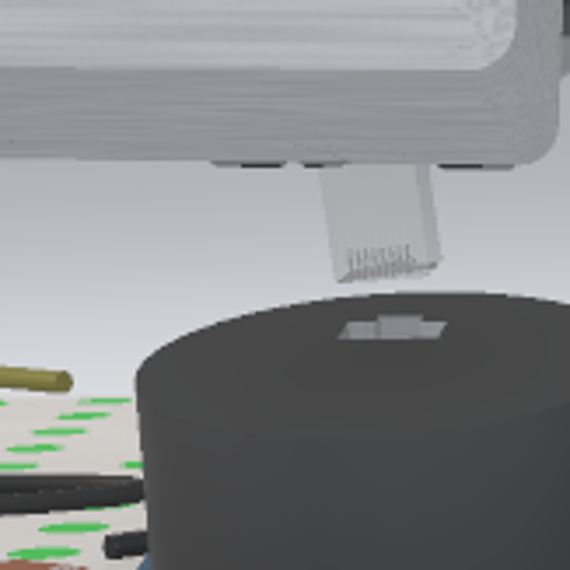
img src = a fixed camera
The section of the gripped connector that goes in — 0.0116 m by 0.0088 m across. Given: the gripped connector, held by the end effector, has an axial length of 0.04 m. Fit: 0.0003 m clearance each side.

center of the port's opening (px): [392, 330]
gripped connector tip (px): [388, 272]
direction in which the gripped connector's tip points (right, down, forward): [0.16, 0.94, 0.31]
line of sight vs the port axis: 74°
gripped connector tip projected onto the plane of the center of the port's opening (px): [392, 334]
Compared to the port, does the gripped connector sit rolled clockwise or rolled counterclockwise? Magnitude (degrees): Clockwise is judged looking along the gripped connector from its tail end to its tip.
4° clockwise
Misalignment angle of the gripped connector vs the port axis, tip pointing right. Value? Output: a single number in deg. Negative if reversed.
4
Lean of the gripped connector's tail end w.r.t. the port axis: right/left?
left
